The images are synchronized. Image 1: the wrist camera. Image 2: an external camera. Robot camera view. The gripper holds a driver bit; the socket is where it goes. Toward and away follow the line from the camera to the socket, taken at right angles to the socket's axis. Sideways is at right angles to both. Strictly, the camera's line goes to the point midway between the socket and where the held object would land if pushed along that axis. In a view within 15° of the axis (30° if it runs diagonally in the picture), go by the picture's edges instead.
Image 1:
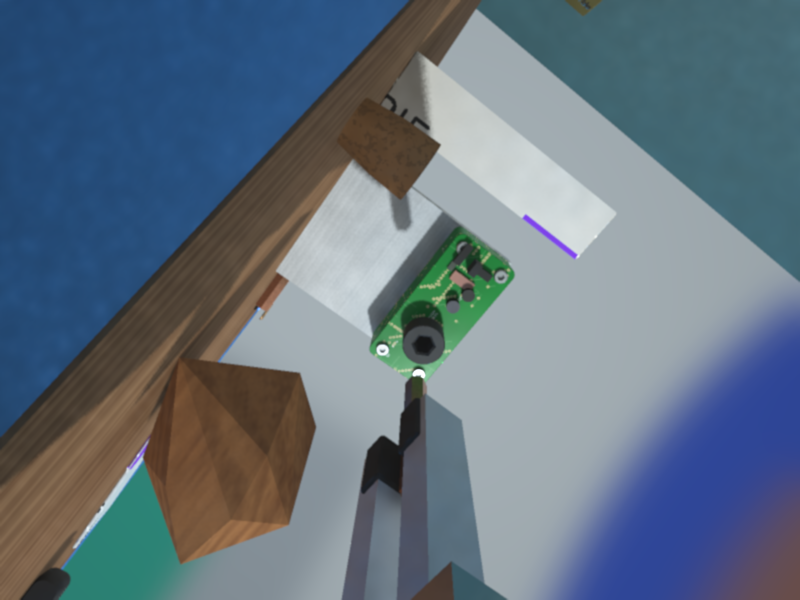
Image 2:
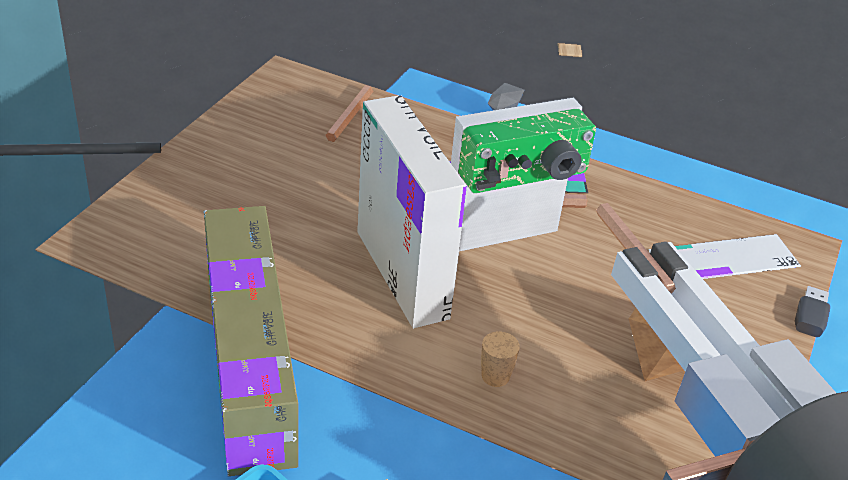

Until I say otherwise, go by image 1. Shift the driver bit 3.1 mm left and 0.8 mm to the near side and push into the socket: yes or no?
No. That move goes the wrong way. Shift the driver bit 3.1 mm right and 0.8 mm to the near side. Then slide it straight in.

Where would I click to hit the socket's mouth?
x=423, y=345

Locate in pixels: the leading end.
x=416, y=384

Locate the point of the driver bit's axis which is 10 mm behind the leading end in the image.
x=415, y=396

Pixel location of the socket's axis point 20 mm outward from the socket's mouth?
x=423, y=364

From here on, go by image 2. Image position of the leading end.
x=602, y=208

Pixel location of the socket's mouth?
x=566, y=166

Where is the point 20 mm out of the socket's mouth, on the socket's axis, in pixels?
x=584, y=188

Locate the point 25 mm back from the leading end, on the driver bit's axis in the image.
x=627, y=238

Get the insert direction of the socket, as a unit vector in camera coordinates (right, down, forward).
[-0.37, -0.62, 0.69]

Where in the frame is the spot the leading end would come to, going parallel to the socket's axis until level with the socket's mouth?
x=569, y=168

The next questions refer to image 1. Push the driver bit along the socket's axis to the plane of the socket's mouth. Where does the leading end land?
x=416, y=346

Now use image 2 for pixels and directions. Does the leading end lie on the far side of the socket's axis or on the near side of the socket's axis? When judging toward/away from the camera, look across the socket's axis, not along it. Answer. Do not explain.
far side

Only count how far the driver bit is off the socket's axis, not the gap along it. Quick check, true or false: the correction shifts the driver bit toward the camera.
True
